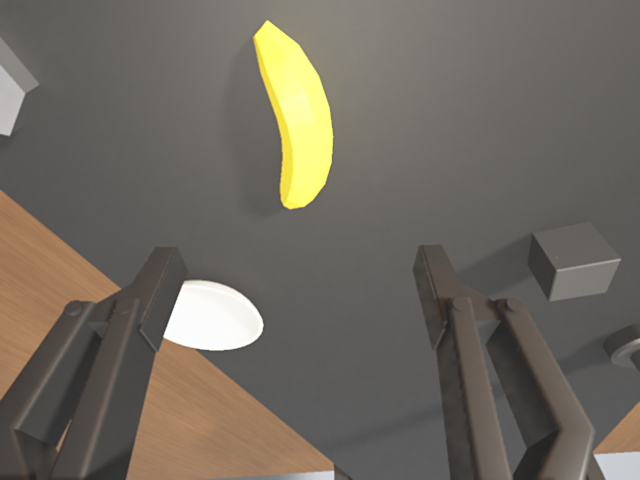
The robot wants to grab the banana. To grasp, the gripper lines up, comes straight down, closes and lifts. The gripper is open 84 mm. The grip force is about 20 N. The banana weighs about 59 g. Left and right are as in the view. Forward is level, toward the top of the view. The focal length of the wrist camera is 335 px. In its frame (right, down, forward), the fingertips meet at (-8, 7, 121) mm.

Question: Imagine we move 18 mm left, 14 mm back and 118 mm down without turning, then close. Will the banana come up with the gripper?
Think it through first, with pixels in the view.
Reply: Open fingertips: (216, 137) and (346, 135)
Their height above the table: 12 mm
Way in: clear.
The fingers overlap it by 16 mm from their tips.
Width at the pads: 32 mm
Once gripped, the pads press on it head-on.
Weight: about 59 g
Center of mass: (299, 137), 5 mm horizontally from the middle of where it's gripped
The pads can hold that.
Answer: Yes

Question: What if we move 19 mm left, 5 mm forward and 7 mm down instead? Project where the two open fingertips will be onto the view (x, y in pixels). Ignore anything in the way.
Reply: (132, 235) and (361, 233)
